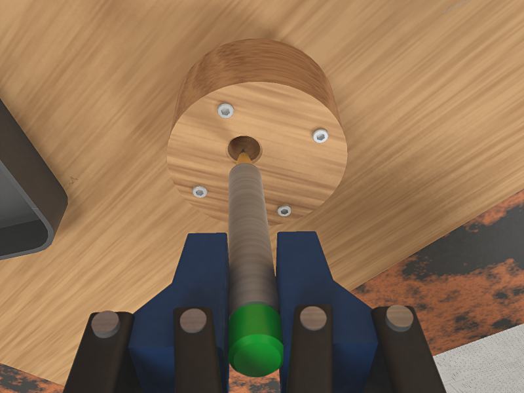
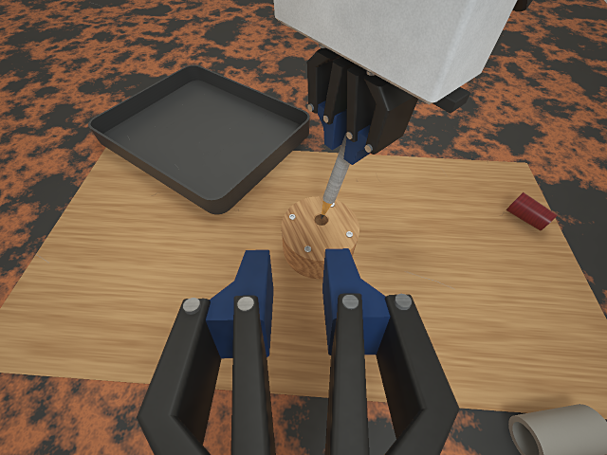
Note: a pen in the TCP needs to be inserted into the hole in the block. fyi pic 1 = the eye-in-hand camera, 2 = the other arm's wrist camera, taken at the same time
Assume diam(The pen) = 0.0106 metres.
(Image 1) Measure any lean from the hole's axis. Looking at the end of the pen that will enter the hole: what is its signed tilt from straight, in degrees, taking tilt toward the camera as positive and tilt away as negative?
-14°
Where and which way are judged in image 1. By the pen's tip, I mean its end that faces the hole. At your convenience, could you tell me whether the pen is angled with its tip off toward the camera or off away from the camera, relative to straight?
Away
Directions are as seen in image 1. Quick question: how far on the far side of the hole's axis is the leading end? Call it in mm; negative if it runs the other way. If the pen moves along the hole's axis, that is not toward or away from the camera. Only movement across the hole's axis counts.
-0.4
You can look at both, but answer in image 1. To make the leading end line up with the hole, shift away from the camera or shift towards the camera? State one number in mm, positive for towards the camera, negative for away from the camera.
-0.4
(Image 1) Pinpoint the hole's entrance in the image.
(243, 150)
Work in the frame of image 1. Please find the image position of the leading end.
(243, 150)
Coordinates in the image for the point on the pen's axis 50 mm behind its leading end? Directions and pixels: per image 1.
(247, 218)
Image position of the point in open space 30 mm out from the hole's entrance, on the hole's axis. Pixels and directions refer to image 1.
(243, 206)
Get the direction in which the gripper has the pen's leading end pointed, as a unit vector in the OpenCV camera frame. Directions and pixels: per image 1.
[-0.06, -0.46, 0.89]
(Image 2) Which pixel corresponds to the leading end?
(321, 218)
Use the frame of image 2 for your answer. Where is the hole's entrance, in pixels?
(321, 219)
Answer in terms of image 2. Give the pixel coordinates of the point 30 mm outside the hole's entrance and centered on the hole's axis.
(323, 196)
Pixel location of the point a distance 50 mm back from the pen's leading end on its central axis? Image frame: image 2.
(338, 173)
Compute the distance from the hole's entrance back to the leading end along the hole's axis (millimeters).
0.3 mm
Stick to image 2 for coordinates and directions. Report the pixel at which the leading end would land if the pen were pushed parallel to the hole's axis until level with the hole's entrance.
(321, 218)
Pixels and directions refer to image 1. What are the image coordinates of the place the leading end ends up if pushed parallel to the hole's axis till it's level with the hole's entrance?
(243, 149)
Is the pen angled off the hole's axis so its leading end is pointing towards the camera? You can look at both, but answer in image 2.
yes
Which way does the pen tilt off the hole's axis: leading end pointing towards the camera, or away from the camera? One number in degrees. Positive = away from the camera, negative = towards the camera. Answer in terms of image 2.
-9
